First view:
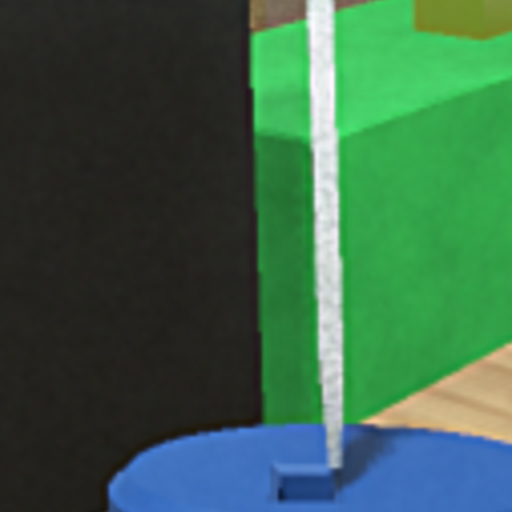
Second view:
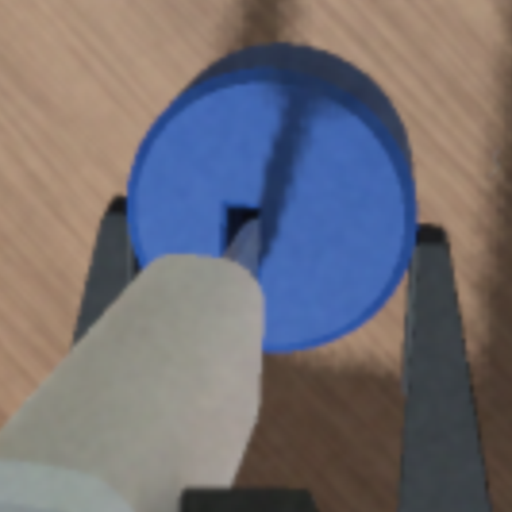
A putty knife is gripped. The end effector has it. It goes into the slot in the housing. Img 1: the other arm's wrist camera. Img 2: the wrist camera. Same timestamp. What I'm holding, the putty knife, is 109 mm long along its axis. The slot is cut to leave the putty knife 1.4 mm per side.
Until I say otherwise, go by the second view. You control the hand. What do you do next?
Tilt the putty knife's back end 3° right, pivoting on its tip. Shift the putty knife 2.0 mm left and 1.6 mm away from the camera. Then guide it straight in.
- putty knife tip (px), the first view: (333, 458)
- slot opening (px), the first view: (306, 482)
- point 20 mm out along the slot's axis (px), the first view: (308, 255)
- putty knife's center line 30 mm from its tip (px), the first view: (322, 115)
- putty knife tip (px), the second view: (255, 249)
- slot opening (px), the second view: (240, 250)
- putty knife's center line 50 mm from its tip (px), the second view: (192, 355)
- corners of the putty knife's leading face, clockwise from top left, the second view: (254, 219), (260, 219), (257, 279), (251, 278)
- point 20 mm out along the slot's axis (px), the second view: (224, 293)
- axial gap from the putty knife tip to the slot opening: 1.9 mm
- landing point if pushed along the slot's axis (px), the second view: (257, 245)
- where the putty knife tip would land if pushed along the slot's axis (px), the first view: (333, 479)
